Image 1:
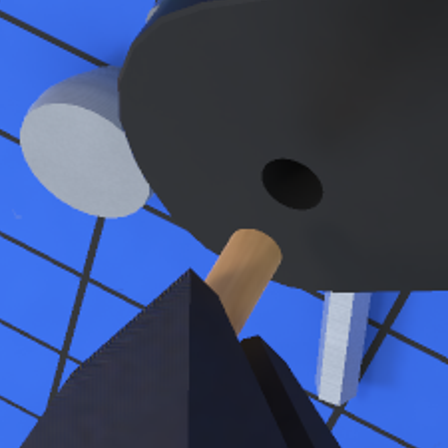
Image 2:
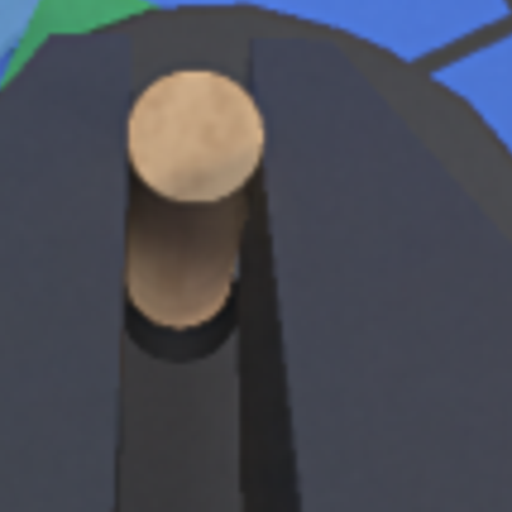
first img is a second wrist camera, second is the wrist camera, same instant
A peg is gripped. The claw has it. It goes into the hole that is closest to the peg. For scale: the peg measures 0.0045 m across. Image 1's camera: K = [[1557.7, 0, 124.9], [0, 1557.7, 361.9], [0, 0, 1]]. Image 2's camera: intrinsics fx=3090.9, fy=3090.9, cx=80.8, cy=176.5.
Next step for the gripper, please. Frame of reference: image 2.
It's lined up and straight, so slide it straight in.
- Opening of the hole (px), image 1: [292, 184]
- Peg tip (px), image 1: [255, 249]
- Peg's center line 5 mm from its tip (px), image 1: [231, 291]
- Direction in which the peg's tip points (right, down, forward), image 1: [0.44, -0.70, 0.56]
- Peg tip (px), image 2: [178, 275]
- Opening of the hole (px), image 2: [179, 303]
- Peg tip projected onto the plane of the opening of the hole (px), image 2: [175, 302]
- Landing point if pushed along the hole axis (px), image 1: [293, 186]
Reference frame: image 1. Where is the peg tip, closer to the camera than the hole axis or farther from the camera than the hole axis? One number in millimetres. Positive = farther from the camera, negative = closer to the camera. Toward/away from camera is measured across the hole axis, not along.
0
